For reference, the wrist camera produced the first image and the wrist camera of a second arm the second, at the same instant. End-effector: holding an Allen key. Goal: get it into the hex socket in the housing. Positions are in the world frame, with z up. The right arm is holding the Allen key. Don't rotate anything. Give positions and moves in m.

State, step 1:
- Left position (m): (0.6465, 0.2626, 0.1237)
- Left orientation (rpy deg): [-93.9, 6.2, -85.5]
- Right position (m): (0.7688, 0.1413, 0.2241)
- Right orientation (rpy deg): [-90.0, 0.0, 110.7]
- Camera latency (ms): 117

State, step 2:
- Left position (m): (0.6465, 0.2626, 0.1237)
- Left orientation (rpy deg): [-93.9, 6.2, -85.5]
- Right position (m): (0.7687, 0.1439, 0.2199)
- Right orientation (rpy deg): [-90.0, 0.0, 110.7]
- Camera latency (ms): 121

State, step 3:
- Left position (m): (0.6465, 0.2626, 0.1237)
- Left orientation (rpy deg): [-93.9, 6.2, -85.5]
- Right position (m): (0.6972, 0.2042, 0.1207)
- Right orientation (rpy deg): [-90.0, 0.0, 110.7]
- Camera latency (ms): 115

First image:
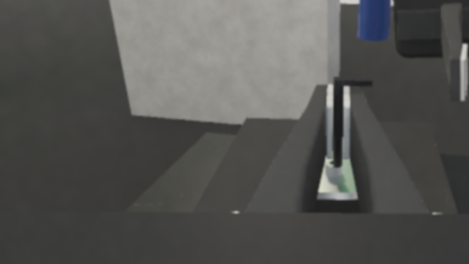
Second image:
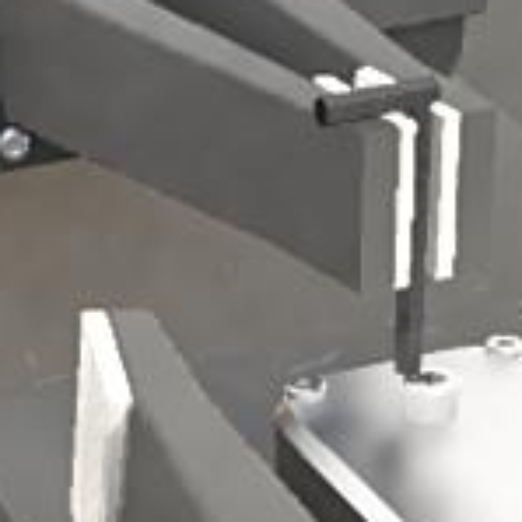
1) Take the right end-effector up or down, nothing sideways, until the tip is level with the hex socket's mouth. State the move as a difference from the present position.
(0.0000, 0.0000, -0.0002)

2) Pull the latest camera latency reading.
115 ms

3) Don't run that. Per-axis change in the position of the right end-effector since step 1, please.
(-0.0716, 0.0629, -0.1034)
